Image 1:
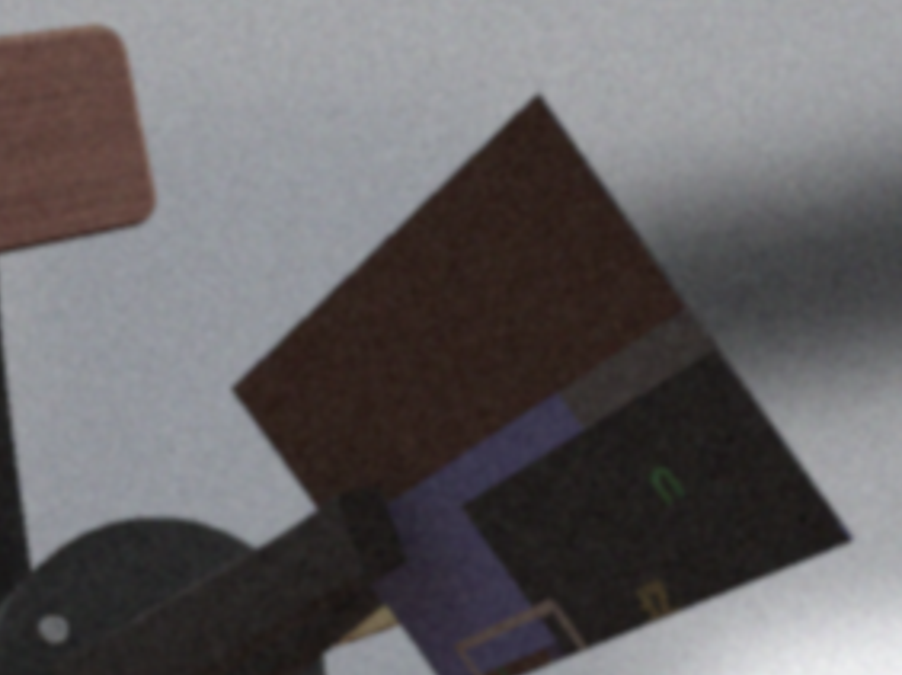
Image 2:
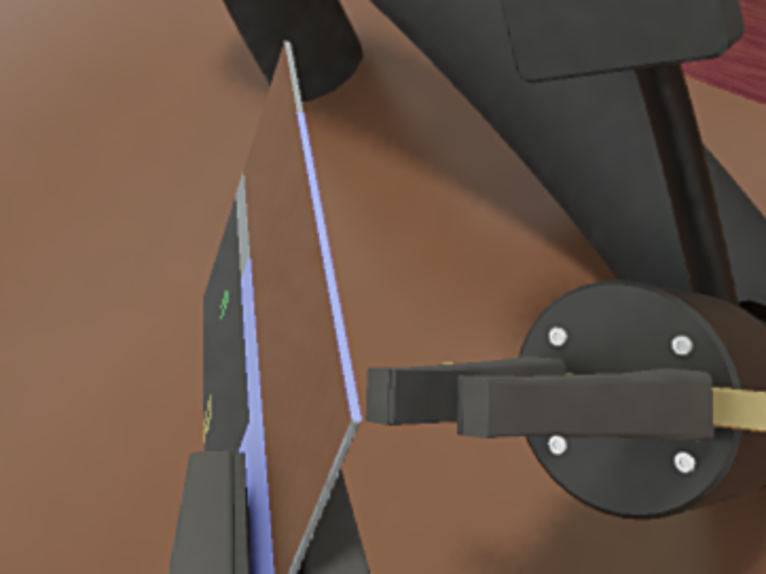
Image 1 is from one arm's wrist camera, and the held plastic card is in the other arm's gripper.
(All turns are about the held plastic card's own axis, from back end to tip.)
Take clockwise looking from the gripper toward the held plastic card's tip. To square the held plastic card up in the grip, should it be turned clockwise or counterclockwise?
counterclockwise

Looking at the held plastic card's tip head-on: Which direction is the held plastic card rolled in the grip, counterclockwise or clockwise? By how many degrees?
counterclockwise, 17.9°

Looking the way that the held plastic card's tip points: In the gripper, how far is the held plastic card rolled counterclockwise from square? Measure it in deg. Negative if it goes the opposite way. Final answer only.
-17.9

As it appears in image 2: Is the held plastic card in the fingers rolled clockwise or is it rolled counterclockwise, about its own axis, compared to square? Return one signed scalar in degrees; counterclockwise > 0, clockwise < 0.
-17.9
